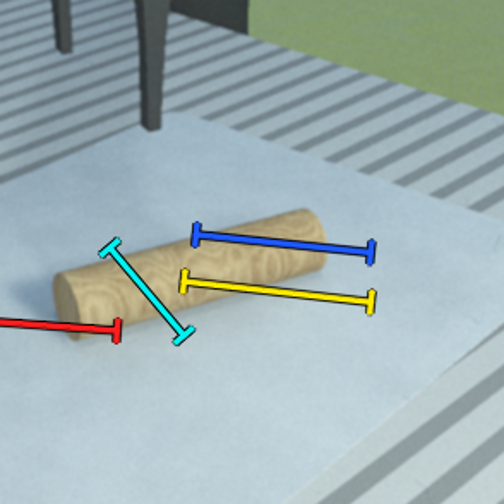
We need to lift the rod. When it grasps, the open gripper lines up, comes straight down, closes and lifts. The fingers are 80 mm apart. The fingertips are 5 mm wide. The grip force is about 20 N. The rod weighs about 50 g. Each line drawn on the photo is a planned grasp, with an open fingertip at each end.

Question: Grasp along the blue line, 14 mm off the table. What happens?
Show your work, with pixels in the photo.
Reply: Open fingertips: (196, 234) and (370, 252)
Way in: clear.
The fingers overlap it by 16 mm from their tips.
They meet a corner or a slope.
That's too steep for friction to hold.
Answer: It slips out as the fingers close.
